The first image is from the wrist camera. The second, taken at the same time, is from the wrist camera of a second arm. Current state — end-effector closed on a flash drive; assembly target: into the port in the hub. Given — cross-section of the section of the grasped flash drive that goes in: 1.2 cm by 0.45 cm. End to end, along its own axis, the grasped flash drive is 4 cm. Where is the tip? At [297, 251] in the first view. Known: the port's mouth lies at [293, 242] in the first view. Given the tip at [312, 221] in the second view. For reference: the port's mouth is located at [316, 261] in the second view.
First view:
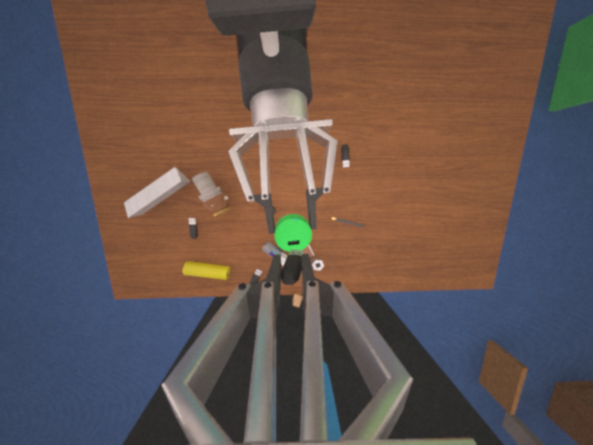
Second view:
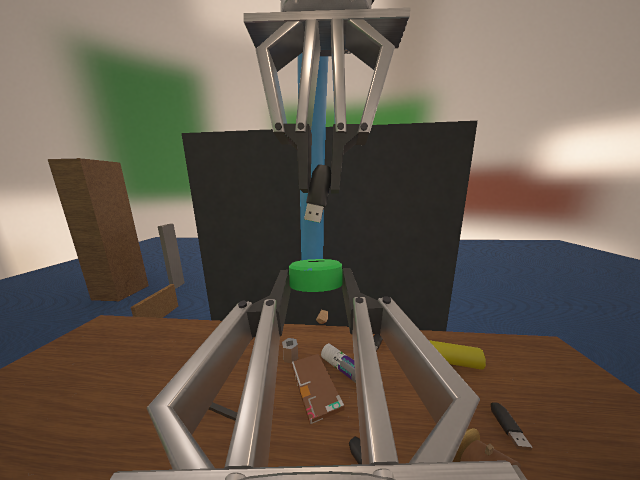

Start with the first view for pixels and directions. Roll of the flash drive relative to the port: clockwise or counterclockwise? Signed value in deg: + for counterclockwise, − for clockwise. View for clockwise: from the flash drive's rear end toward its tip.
-3.9
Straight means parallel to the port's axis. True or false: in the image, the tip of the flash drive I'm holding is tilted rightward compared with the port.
True
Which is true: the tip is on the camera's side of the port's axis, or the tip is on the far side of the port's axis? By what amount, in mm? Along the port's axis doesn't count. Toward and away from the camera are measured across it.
7.3 mm to the camera's side
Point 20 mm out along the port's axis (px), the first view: [295, 252]
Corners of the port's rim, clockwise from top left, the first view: [287, 241], [299, 239], [299, 244], [288, 245]
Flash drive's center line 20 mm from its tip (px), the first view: [293, 264]
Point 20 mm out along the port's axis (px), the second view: [315, 235]
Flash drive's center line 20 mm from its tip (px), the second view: [318, 194]
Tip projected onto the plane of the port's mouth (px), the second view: [313, 262]
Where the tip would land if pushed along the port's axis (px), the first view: [294, 236]
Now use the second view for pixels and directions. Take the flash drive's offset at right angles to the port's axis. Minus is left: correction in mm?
2.1 mm
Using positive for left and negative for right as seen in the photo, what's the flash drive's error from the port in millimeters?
+2.1 mm
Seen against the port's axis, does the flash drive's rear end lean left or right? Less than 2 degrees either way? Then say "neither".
Right
